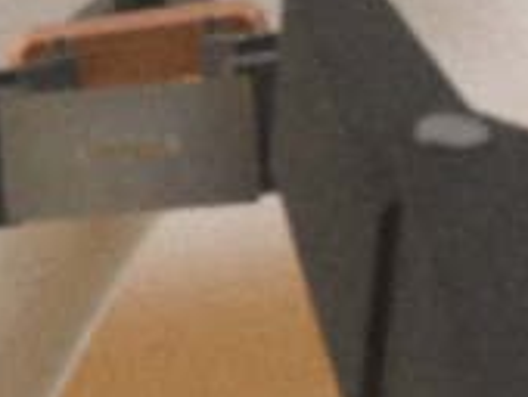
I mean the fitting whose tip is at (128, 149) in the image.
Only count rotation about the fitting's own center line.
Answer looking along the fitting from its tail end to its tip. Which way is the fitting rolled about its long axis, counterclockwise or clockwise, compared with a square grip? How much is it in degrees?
Counterclockwise, 3 deg
